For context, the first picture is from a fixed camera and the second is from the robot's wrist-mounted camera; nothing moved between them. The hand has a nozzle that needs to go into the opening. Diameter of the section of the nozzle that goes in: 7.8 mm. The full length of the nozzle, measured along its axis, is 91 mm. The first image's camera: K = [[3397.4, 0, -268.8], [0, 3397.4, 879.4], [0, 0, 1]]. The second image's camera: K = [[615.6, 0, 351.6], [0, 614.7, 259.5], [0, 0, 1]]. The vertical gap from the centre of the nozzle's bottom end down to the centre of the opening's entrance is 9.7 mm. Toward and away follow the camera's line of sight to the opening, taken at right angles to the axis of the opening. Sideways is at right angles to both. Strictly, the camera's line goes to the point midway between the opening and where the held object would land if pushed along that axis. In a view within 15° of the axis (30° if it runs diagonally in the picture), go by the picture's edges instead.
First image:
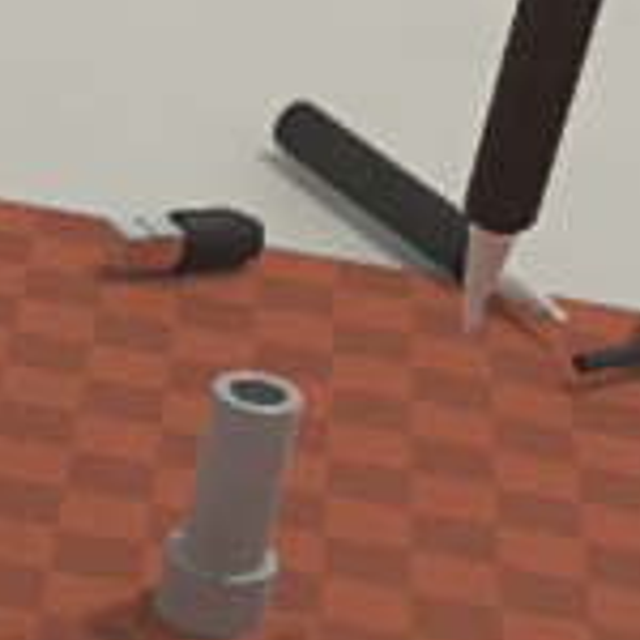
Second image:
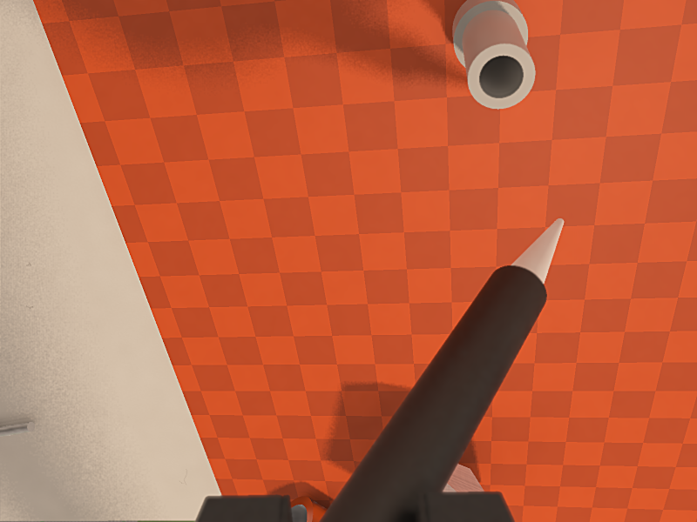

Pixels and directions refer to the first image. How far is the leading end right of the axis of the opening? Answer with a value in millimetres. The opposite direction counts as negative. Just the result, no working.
27

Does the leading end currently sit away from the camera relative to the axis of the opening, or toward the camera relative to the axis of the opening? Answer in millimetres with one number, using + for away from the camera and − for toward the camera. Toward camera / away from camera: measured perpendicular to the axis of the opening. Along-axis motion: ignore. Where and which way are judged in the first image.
14

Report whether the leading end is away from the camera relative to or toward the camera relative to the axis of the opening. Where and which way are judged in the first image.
Away

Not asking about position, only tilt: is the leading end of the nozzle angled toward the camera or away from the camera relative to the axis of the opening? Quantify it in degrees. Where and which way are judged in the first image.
25° away
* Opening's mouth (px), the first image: (258, 392)
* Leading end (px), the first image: (465, 332)
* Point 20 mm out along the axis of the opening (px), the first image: (286, 266)
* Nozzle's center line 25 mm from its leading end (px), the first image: (498, 216)
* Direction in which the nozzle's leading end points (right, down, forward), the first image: [0.00, 0.51, 0.86]
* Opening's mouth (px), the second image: (501, 77)
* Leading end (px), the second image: (560, 221)
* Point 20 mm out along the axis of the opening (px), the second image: (511, 115)
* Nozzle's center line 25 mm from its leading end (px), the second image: (520, 284)
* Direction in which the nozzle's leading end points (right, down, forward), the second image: [0.52, -0.50, 0.69]
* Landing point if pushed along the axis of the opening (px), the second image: (552, 198)
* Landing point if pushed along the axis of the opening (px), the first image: (450, 391)
